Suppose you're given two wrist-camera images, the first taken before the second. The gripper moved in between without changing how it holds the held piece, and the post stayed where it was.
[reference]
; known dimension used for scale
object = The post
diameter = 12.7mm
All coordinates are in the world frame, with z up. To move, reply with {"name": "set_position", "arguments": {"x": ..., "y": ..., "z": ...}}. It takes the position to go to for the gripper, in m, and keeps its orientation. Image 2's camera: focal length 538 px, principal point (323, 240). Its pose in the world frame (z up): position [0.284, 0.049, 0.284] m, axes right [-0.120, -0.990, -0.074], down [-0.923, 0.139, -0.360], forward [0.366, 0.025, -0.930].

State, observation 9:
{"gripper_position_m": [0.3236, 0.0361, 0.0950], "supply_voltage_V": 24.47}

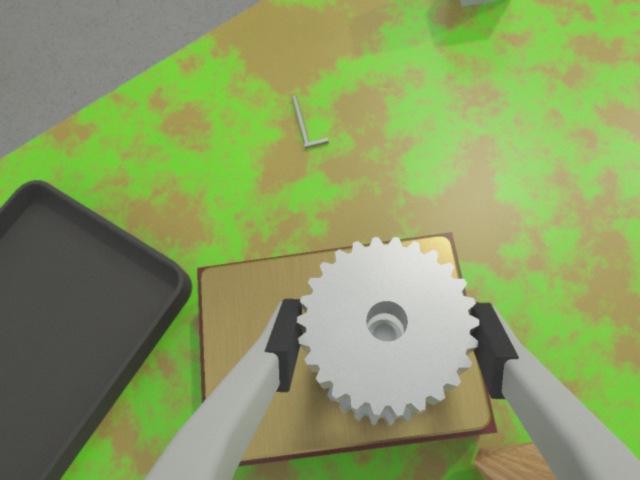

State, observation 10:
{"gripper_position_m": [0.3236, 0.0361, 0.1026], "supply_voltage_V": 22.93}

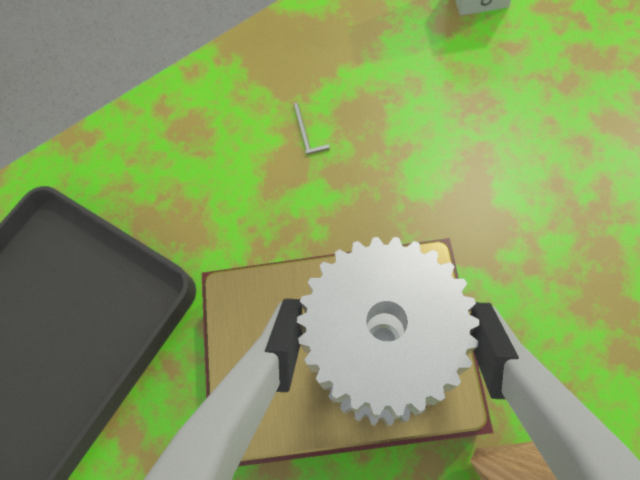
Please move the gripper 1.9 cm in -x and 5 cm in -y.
{"name": "set_position", "arguments": {"x": 0.3046, "y": -0.0139, "z": 0.1026}}
